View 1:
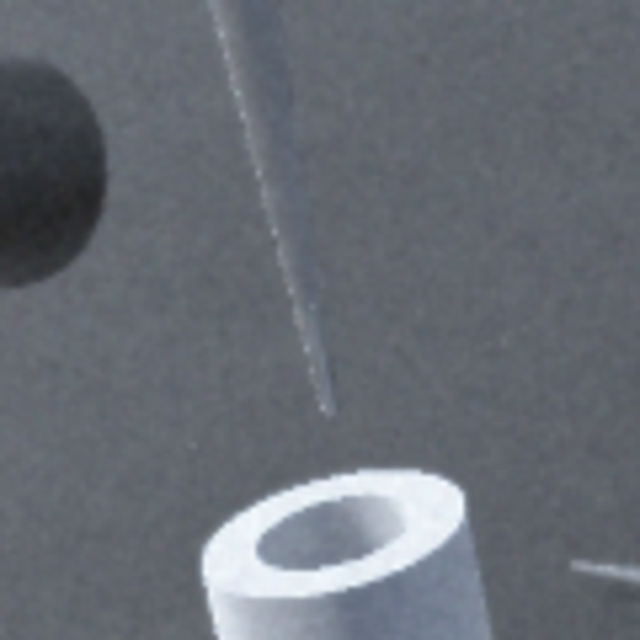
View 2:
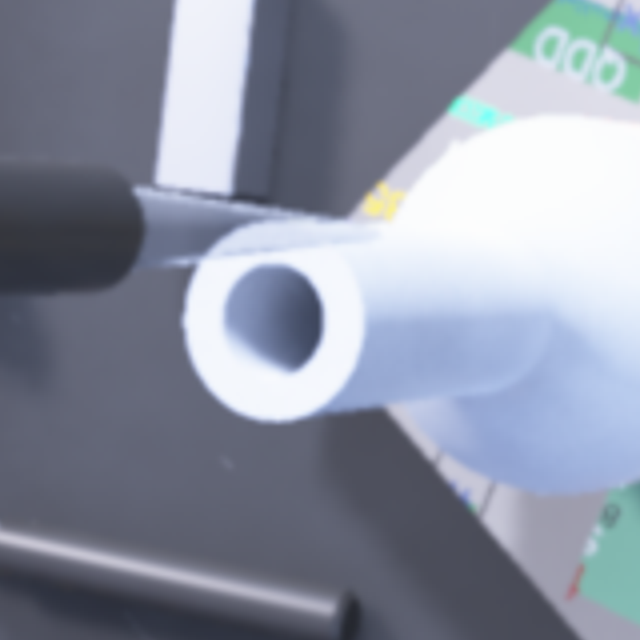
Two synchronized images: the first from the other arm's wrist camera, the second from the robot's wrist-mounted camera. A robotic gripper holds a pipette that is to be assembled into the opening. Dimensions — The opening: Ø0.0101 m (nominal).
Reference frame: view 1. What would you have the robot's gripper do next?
Move the pipette 13.0 mm towards the camera. Then push it straight in.
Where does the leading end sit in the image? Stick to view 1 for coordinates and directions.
(331, 413)
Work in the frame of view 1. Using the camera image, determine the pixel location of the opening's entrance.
(334, 531)
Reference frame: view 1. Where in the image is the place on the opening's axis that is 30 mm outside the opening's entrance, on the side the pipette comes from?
(239, 82)
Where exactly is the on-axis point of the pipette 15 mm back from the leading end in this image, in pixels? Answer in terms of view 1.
(287, 205)
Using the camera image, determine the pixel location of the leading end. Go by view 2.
(376, 233)
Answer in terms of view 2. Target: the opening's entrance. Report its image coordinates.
(273, 320)
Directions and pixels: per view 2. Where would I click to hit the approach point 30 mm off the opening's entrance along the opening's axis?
(87, 329)
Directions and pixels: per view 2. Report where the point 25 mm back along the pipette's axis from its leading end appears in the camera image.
(232, 230)
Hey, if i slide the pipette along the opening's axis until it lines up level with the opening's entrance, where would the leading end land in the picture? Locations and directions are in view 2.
(389, 233)
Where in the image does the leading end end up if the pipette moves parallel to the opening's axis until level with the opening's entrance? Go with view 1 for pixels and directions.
(338, 448)
